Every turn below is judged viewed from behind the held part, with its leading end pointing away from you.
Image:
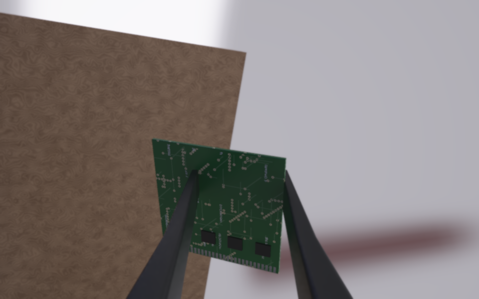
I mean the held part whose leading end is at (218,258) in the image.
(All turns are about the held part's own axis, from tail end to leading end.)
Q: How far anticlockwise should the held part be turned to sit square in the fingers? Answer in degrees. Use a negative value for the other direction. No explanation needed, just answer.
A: 19.1
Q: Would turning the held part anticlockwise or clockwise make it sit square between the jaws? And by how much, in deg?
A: anticlockwise, 19.1°
